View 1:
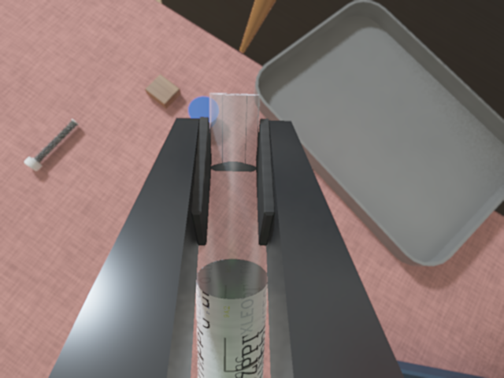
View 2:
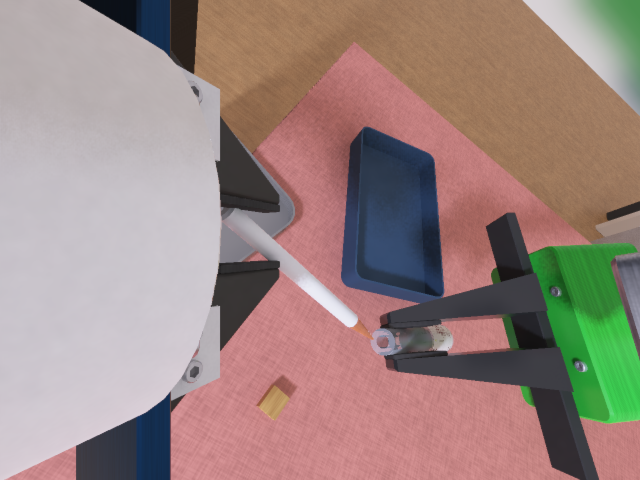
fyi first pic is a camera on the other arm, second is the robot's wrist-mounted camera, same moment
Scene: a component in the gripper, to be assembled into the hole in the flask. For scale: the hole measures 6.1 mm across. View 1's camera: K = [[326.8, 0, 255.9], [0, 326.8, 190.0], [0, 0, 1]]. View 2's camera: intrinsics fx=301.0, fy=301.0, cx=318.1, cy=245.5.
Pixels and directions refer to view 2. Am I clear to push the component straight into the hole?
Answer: No. Tilt the component's rear end 24° down in the image and 4° closer to the camera, pivoting on its tip. Shift the component 1 mm down in the image. Then slide it straight in.
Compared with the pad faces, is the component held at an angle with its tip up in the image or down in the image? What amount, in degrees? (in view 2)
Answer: down, 36°
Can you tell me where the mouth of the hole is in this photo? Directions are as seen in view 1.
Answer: (234, 94)
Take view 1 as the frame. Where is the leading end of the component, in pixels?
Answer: (241, 52)
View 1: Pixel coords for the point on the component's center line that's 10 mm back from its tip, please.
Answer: (260, 10)
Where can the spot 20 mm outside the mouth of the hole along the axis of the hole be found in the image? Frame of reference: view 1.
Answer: (236, 2)
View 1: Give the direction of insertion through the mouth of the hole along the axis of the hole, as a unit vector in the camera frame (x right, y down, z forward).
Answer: [-0.03, 0.95, 0.30]
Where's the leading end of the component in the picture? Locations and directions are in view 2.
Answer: (372, 338)
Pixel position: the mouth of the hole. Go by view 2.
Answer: (382, 341)
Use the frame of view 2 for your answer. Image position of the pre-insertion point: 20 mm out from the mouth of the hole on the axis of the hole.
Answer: (363, 342)
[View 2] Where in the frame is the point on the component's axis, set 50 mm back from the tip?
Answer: (305, 279)
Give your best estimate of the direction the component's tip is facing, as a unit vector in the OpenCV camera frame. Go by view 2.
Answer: [0.58, 0.59, 0.56]
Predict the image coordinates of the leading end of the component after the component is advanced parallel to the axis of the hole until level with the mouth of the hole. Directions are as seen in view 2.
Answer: (381, 338)
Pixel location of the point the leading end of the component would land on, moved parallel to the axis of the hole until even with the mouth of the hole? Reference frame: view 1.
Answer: (240, 94)
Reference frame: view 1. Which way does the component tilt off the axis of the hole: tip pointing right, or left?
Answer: left
